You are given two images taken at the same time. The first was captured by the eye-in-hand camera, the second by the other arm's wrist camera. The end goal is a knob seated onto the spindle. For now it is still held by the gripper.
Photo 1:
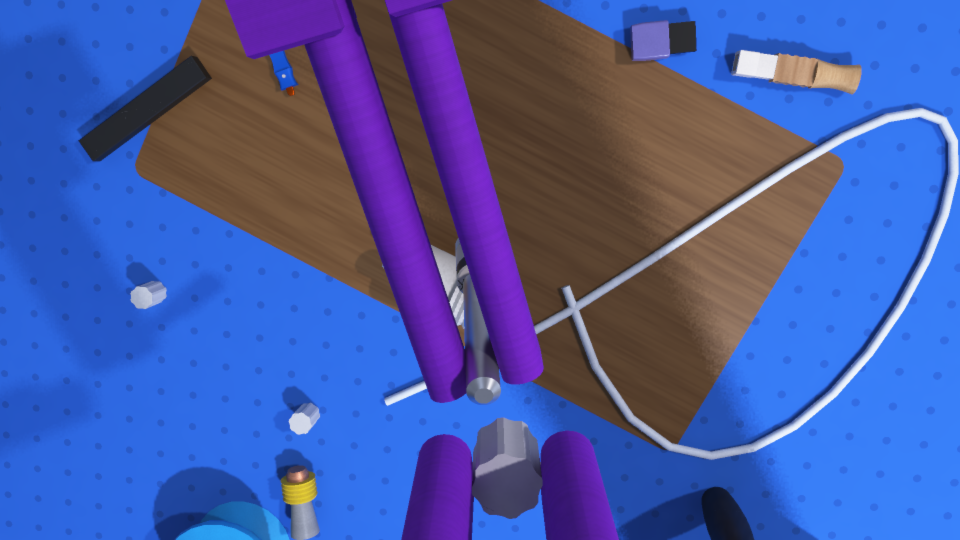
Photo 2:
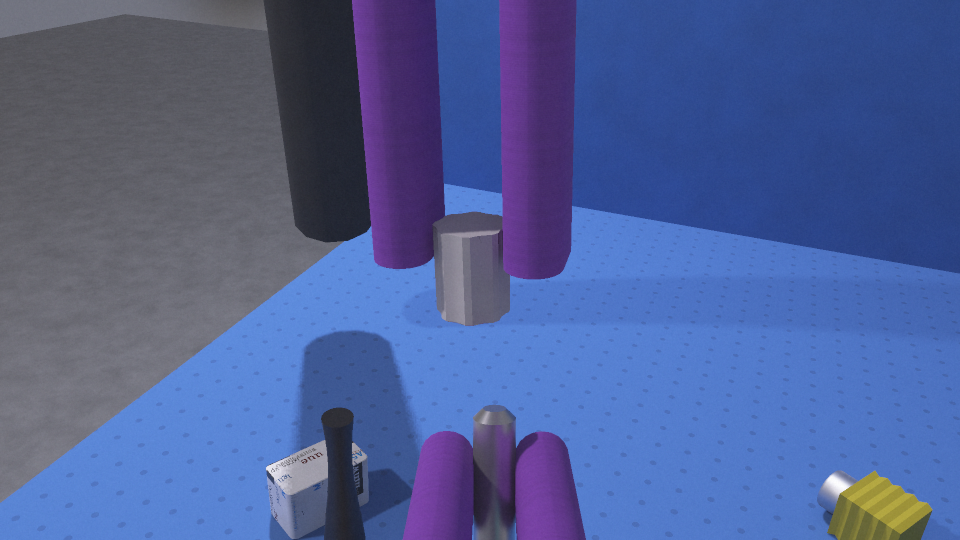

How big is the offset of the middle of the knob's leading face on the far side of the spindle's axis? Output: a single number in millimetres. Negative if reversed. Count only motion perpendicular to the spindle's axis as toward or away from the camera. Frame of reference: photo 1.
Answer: -0.6

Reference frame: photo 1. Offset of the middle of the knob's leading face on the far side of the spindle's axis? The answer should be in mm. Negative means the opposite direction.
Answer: -0.6

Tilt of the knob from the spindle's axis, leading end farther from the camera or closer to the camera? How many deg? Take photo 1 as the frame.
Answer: 14.9° farther

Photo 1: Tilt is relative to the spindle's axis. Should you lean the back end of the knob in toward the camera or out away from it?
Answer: away
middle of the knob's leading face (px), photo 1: [505, 446]
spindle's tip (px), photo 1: [483, 396]
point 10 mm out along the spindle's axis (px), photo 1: [485, 421]
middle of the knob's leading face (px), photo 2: [473, 310]
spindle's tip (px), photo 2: [494, 408]
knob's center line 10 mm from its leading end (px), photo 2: [472, 263]
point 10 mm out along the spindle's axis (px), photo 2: [494, 360]
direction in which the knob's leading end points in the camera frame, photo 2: [0.03, 0.92, 0.39]
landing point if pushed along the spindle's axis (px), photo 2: [473, 407]
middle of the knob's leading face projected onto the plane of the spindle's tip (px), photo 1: [500, 392]

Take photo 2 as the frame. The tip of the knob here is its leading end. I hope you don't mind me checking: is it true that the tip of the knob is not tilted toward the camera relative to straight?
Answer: Yes
